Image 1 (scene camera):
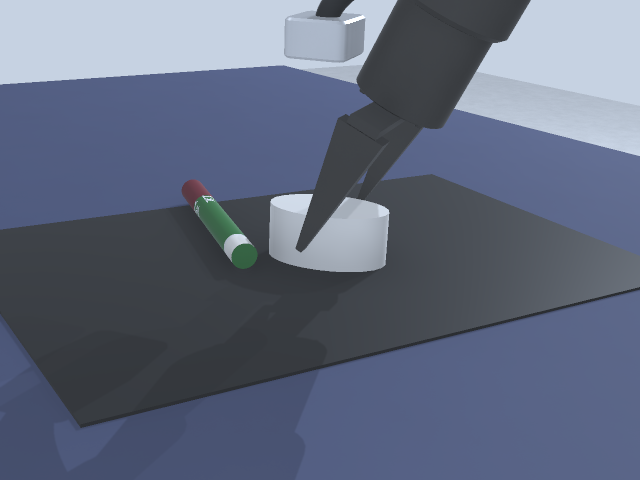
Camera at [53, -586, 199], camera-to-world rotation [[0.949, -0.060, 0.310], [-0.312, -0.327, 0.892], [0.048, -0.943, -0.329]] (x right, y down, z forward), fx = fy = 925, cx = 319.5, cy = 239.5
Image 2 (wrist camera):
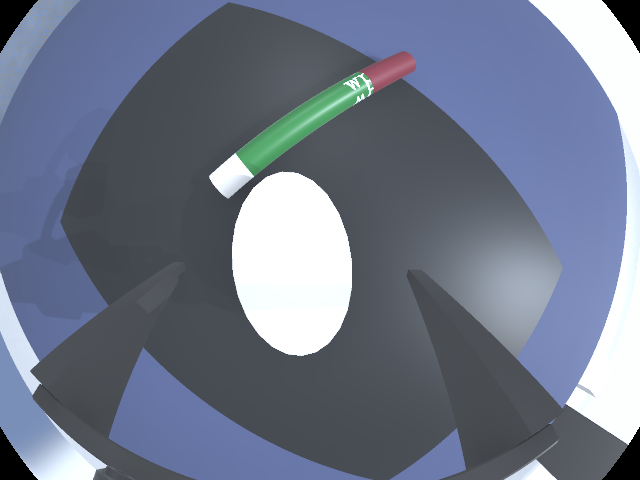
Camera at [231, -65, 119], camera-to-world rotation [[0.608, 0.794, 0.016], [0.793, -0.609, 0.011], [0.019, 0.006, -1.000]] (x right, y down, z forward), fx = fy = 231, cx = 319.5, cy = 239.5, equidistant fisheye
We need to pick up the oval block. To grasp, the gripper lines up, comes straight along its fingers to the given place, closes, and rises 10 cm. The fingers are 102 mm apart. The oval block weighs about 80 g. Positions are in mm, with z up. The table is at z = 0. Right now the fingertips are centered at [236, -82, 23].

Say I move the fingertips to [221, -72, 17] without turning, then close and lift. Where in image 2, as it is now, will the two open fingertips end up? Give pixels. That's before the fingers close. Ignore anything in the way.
[189, 228] and [400, 233]

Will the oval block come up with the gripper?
Yes

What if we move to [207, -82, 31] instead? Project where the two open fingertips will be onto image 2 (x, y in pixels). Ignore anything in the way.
[147, 216] and [375, 218]

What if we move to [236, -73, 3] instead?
[215, 252] and [405, 256]
